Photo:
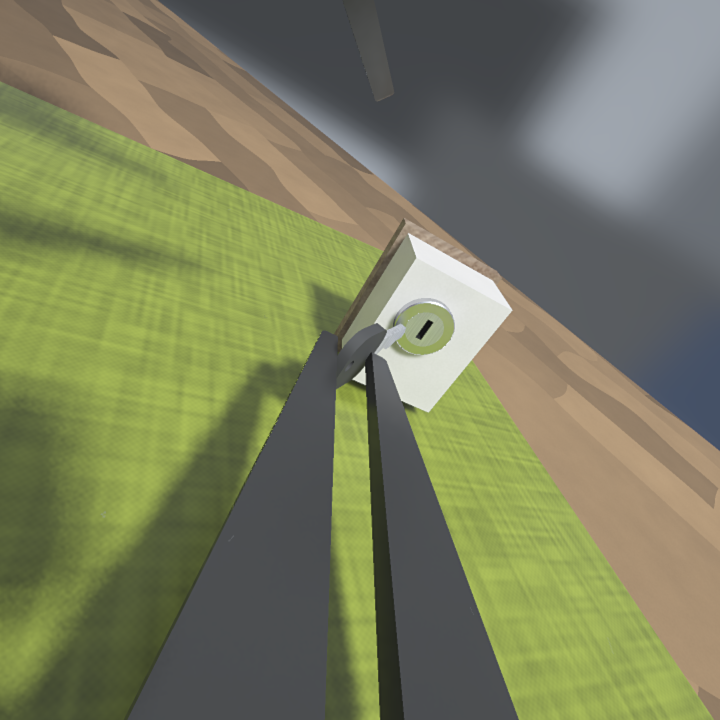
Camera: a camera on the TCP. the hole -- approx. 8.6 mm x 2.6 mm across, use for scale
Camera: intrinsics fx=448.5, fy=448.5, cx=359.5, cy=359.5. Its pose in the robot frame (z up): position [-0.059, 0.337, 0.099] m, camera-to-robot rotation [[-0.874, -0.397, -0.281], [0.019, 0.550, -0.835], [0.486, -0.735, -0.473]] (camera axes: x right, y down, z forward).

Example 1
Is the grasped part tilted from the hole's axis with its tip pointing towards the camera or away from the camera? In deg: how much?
24° away

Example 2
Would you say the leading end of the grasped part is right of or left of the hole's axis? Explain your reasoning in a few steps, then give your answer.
Tip at (400, 332), hole at (424, 329)
Gap along the axis ≈ 2.9 mm
Pushed straight in, it lands at (399, 328)
Its miss has a component of 23.9 px left
Scale that way ≈ 2.74 px/mm
Offset = 23.9 / 2.74 = 8.7 mm
Answer: left

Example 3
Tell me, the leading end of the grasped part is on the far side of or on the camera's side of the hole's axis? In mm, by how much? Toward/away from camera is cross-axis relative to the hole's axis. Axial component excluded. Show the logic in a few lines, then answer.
Tip at (400, 332), hole at (424, 329)
Gap along the axis ≈ 2.9 mm
Pushed straight in, it lands at (399, 328)
Its miss has a component of 6.7 px towards the camera
Scale that way ≈ 2.35 px/mm
Offset = 6.7 / 2.35 = 2.9 mm
Answer: 2.9 mm to the camera's side

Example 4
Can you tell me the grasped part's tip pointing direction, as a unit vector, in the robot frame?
[-0.54, -0.84, 0.01]

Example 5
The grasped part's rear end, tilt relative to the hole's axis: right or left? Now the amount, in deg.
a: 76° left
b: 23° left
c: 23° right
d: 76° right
b

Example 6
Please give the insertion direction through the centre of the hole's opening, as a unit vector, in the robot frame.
[0.00, -1.00, 0.00]

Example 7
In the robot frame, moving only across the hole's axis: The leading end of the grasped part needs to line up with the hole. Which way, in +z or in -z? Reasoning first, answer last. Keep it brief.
Move right ≈ 8.7 mm, along [-0.72, 0.00, 0.70]
Move away from the camera ≈ 2.9 mm, along [-0.70, 0.00, -0.72]
z: 8.7 × 0.7 + 2.9 × -0.72 = 4.0 mm
Answer: +z

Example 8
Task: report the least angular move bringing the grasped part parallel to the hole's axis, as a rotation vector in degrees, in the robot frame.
[1, 0, 33]

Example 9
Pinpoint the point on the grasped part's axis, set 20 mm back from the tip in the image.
(376, 345)

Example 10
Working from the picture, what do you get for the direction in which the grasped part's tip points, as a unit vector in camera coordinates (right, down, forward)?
[0.46, -0.26, 0.85]
